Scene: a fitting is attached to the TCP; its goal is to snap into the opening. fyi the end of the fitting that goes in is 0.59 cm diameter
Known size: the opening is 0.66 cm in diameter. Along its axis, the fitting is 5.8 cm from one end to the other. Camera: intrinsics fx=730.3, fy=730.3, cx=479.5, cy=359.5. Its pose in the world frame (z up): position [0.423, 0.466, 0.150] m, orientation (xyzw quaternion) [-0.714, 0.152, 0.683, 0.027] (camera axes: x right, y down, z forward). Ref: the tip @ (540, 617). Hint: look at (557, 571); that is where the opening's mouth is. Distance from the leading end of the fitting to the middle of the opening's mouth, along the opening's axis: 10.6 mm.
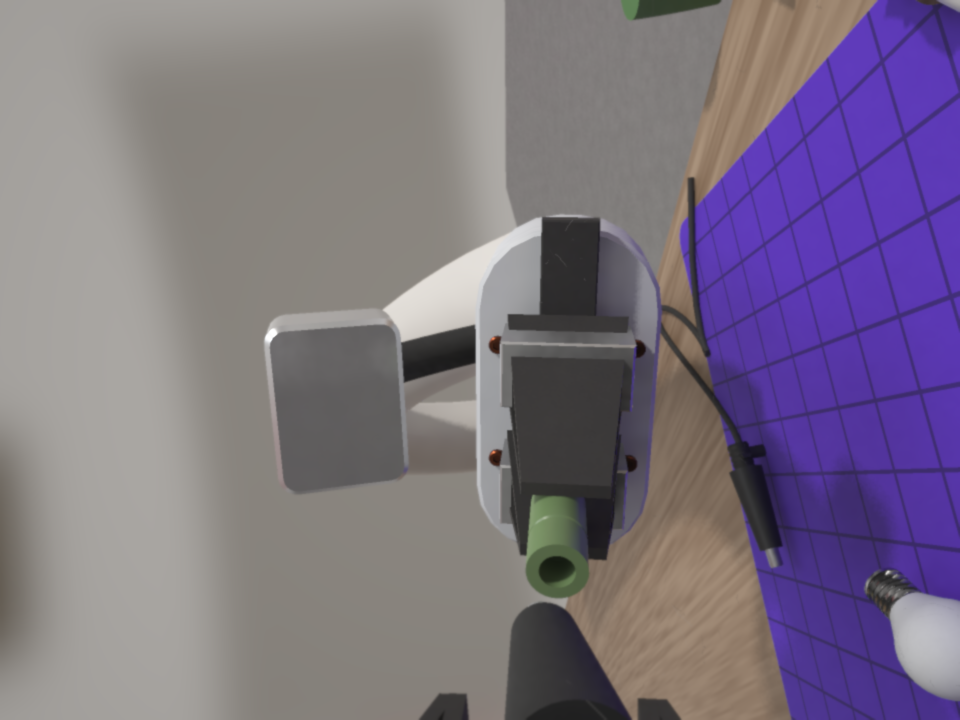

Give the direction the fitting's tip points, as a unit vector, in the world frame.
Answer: [-0.97, 0.25, -0.07]
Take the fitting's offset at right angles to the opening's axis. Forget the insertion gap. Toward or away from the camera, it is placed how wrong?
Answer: Too far away from the camera
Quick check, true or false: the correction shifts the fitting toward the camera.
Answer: True
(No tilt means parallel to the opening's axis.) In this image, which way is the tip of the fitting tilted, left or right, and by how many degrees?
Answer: Left, 5.9 degrees
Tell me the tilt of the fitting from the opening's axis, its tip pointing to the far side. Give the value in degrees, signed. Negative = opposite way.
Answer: 19.2
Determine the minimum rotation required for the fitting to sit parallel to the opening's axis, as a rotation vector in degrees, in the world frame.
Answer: [-1, -9, -18]
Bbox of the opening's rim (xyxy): [538, 555, 575, 587]
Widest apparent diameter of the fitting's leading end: 31 px
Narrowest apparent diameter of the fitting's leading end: 30 px
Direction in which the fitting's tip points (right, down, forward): [0.00, 0.00, 1.00]
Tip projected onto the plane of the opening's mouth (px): (542, 578)
